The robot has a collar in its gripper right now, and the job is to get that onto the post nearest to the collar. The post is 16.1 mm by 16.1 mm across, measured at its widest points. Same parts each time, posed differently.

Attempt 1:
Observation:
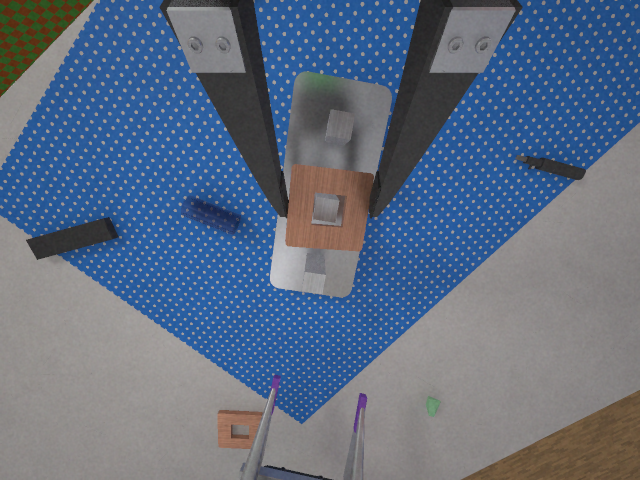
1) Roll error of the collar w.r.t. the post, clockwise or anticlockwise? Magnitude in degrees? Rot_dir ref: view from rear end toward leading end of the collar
Anticlockwise, 3°

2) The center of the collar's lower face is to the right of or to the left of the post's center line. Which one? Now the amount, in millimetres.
Right, 1 mm

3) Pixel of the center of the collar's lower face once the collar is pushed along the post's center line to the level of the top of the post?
x=327, y=206

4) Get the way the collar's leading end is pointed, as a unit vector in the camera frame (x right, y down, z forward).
[-0.14, -0.28, 0.95]

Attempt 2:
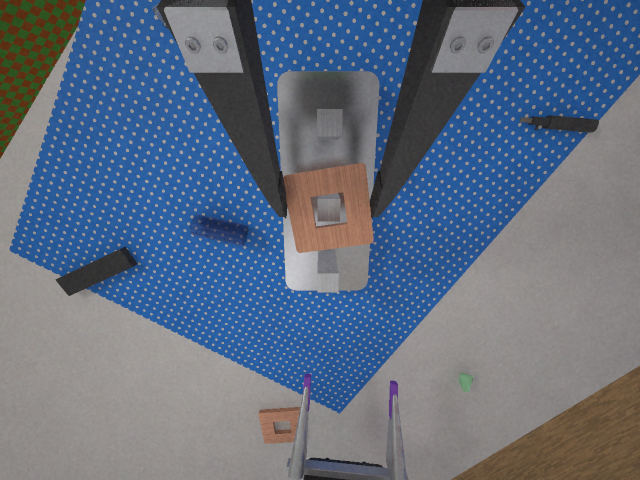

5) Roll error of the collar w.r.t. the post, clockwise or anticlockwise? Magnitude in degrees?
Anticlockwise, 9°

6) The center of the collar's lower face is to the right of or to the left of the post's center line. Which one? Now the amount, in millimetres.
0 mm

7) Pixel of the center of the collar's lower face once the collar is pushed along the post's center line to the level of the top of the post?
x=328, y=205

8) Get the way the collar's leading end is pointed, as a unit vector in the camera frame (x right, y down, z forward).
[0.05, -0.32, 0.95]

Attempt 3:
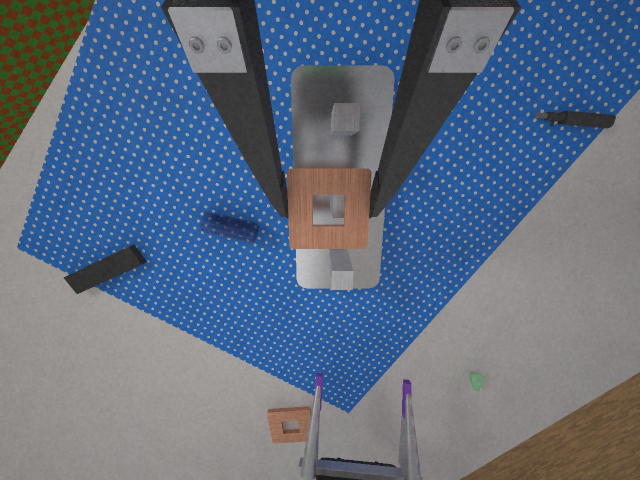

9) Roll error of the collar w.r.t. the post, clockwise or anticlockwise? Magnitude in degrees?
0°

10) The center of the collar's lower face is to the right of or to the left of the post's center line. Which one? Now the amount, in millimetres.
Left, 11 mm

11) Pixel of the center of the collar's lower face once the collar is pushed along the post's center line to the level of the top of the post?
x=328, y=206

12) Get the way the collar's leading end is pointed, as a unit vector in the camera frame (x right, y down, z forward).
[0.00, -0.30, 0.95]

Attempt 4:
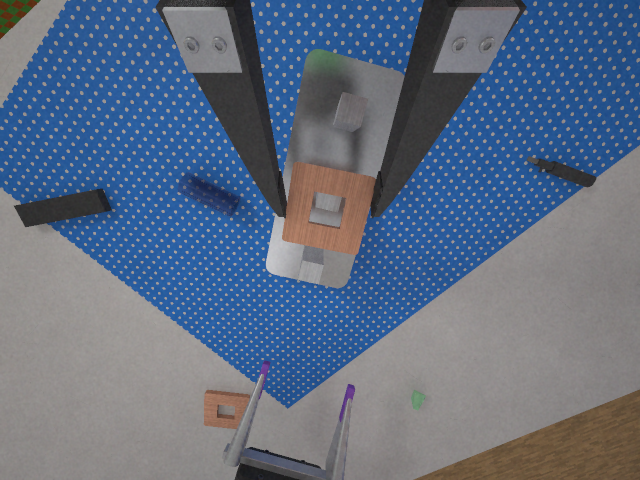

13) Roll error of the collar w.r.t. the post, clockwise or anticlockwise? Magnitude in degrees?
Anticlockwise, 3°

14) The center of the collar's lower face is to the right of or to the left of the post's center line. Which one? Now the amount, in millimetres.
Left, 2 mm

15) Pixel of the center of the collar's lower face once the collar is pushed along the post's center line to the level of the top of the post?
x=326, y=206

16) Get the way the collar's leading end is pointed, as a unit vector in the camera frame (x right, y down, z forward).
[0.05, -0.31, 0.95]

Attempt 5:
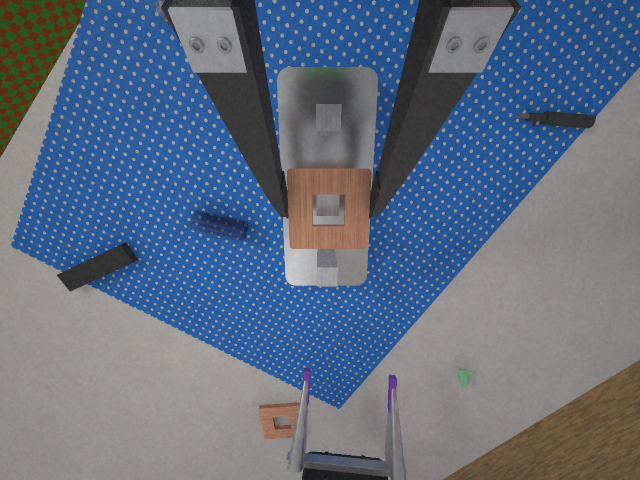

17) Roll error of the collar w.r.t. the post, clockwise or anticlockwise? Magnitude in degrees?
0°

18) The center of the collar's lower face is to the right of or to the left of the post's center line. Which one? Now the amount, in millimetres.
0 mm

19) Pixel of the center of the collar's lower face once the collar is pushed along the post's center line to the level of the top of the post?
x=327, y=204

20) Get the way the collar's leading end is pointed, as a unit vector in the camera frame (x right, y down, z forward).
[0.00, -0.31, 0.95]

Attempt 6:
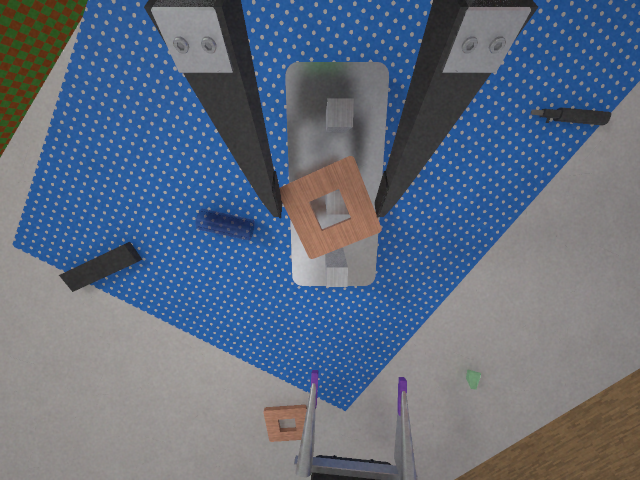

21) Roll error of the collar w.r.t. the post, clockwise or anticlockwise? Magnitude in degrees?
Anticlockwise, 24°

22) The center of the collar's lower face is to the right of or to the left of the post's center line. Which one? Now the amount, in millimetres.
Left, 6 mm

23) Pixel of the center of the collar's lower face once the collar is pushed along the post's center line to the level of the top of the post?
x=329, y=205

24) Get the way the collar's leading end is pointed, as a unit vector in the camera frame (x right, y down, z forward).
[0.05, -0.29, 0.95]

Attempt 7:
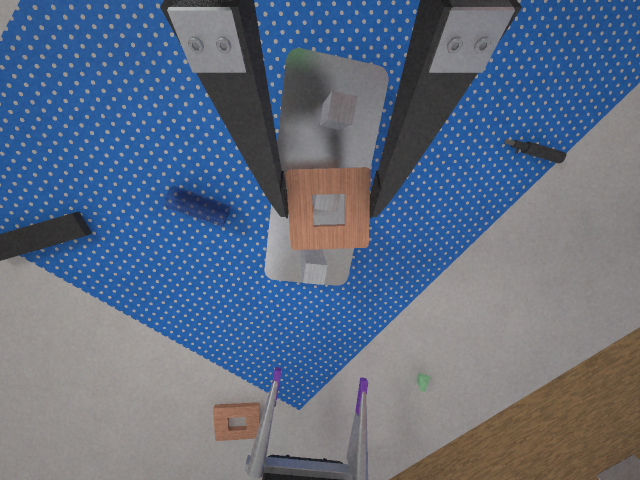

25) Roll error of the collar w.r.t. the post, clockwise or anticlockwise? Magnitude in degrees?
Anticlockwise, 11°

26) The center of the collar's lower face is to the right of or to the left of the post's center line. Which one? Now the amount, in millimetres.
0 mm

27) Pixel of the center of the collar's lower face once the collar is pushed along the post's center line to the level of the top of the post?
x=326, y=206

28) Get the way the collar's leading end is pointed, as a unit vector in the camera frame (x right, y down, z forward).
[0.00, -0.31, 0.95]

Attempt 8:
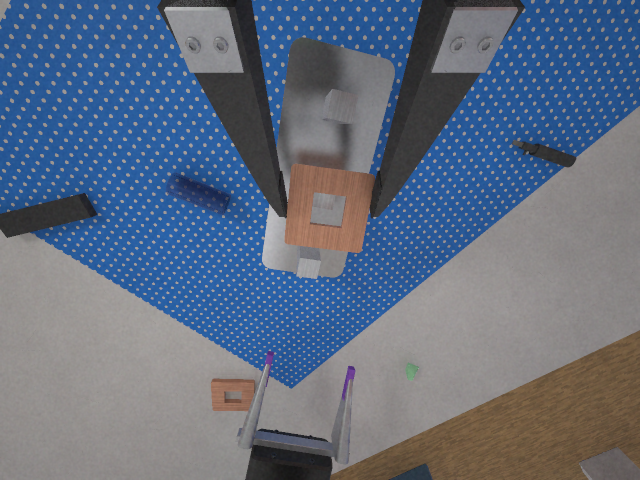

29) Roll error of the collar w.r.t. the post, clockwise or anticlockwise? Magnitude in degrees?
Anticlockwise, 4°

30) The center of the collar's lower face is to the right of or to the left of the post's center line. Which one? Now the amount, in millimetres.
0 mm

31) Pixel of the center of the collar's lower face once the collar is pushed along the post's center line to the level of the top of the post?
x=326, y=204

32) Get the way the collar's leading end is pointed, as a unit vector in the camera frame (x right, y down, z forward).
[0.00, -0.31, 0.95]
